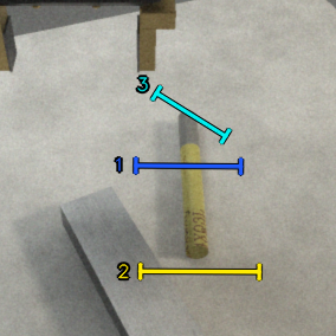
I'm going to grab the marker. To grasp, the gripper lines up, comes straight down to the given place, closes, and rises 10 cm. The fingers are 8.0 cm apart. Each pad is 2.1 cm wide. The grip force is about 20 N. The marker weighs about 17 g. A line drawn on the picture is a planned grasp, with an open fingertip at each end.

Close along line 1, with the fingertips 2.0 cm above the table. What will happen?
The fingers miss it, and close on air.
